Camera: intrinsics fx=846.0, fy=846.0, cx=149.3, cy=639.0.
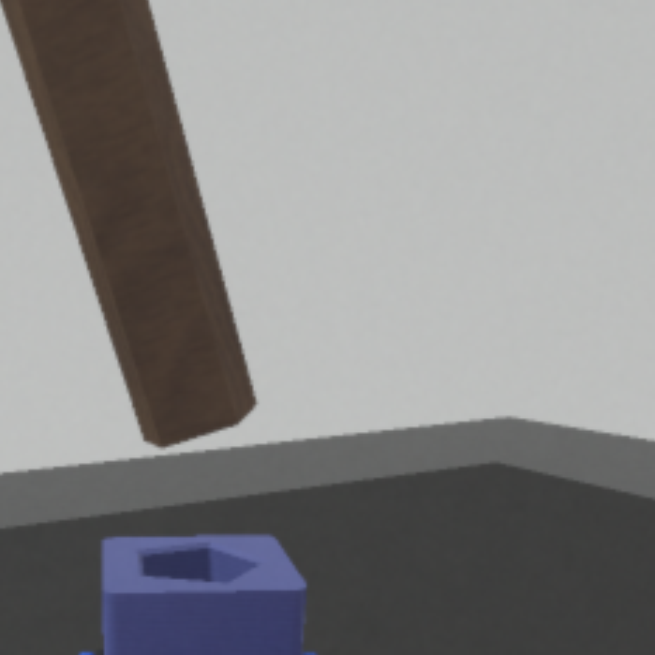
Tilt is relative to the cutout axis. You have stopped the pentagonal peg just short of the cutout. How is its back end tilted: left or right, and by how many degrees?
Left, 18°
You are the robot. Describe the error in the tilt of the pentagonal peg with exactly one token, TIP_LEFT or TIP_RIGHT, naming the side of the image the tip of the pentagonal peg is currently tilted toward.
TIP_RIGHT
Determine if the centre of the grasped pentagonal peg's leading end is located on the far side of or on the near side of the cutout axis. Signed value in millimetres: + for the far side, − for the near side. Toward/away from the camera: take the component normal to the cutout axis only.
-9.5
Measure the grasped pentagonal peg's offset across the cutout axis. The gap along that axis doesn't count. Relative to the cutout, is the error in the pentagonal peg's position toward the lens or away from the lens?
Toward the lens
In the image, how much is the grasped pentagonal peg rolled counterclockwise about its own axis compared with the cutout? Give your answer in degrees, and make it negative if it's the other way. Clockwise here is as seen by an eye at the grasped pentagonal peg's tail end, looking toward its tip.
12
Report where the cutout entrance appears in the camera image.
[196, 561]
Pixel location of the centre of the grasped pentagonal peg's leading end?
[199, 426]
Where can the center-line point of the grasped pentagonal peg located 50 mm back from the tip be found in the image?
[107, 118]
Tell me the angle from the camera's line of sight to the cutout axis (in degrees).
72°
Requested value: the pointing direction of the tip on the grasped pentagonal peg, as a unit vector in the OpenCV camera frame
[0.31, 0.87, 0.38]
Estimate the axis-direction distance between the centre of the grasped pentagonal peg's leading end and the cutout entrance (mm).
28.2 mm
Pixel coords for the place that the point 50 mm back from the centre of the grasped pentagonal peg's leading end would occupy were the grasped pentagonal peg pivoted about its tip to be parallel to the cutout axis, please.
[206, 100]
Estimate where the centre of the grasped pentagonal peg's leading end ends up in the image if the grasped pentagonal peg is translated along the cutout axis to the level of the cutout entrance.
[196, 576]
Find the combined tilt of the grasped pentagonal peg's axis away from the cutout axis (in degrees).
18°
